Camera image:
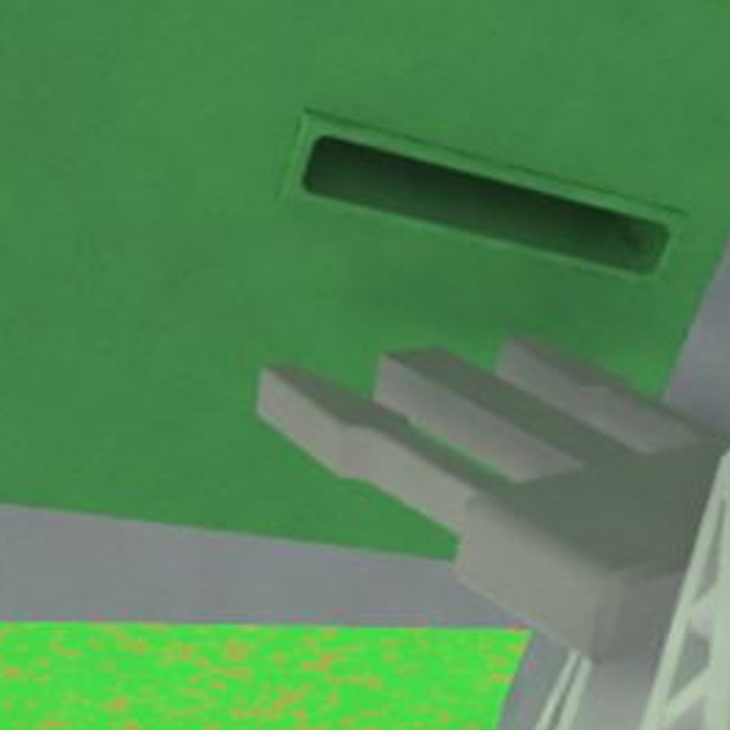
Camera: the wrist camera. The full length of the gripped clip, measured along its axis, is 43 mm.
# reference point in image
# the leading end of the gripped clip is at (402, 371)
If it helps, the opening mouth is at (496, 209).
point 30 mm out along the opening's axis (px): (584, 372)
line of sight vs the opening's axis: 28°
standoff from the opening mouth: 8.5 mm
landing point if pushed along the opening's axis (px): (385, 325)
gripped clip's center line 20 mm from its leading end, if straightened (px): (449, 495)
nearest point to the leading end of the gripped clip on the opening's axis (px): (518, 250)
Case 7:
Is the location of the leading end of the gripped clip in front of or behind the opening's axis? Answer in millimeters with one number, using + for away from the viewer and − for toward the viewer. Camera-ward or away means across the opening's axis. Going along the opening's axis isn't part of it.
6.8
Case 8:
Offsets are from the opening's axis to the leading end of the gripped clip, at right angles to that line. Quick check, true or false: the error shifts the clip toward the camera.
False
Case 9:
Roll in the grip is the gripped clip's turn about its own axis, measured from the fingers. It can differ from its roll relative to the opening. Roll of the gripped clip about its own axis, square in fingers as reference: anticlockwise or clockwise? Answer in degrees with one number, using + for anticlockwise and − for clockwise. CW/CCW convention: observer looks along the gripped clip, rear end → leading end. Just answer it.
8
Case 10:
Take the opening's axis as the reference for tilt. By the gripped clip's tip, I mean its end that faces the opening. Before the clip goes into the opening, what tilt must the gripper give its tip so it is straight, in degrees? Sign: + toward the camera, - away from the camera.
-10°
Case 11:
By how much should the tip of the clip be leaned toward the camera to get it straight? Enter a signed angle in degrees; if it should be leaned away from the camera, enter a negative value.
-10°
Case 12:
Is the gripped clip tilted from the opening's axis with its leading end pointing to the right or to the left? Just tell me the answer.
left
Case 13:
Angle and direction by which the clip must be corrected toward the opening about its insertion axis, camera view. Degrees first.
5° clockwise
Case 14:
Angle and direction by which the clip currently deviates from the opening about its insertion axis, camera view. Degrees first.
5° counterclockwise
